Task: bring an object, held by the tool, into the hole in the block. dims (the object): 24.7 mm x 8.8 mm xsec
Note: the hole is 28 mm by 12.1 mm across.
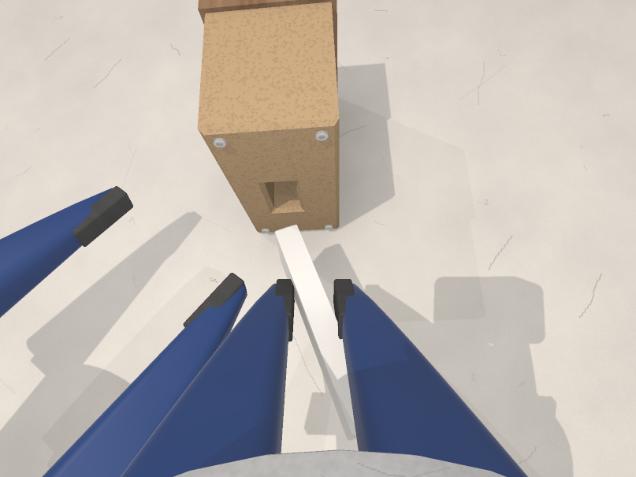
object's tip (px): x=287, y=242
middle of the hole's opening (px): x=283, y=198
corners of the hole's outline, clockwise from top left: x=263, y=184, x=294, y=182, x=300, y=210, x=274, y=211
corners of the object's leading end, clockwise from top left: x=276, y=230, x=294, y=224, x=297, y=253, x=281, y=258
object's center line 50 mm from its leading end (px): x=333, y=360
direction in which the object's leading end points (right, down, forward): [-0.34, -0.81, 0.48]
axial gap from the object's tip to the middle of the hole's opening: 19.5 mm
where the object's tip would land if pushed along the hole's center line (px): x=286, y=198
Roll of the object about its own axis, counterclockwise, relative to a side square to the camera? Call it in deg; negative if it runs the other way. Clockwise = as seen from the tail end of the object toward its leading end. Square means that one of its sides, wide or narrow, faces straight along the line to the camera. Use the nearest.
-6
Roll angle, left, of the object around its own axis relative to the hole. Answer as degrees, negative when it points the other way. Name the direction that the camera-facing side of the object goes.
-5
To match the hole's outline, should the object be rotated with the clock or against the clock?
against
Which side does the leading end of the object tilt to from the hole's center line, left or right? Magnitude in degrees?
left, 18°
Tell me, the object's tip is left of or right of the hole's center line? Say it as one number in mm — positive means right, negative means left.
1.4
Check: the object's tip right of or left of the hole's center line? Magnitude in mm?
right, 1.4 mm
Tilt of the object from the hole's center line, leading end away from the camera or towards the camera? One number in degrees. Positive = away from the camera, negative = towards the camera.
13
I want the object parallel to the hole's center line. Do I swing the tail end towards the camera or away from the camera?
away
